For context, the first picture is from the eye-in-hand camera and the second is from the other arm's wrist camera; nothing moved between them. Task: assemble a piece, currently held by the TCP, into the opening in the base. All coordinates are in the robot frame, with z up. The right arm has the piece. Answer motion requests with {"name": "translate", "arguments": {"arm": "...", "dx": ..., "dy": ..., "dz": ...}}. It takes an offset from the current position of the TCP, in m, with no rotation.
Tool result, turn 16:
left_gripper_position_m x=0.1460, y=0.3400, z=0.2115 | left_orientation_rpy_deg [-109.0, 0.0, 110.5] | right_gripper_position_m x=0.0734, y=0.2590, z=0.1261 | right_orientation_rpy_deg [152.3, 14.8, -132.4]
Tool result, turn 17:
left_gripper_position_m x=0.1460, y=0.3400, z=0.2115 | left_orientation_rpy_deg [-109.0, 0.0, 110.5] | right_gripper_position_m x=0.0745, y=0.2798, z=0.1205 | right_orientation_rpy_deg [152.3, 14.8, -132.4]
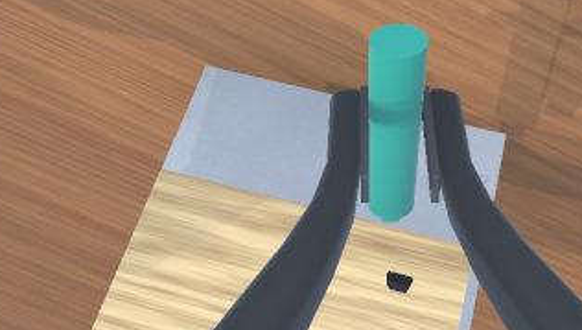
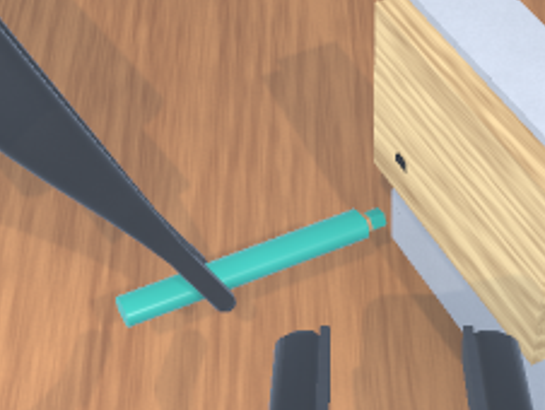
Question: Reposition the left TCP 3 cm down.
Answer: {"name": "translate", "arguments": {"arm": "left", "dx": 0.0000, "dy": 0.0000, "dz": -0.0300}}

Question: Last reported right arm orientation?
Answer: [152.3, 14.8, -132.4]
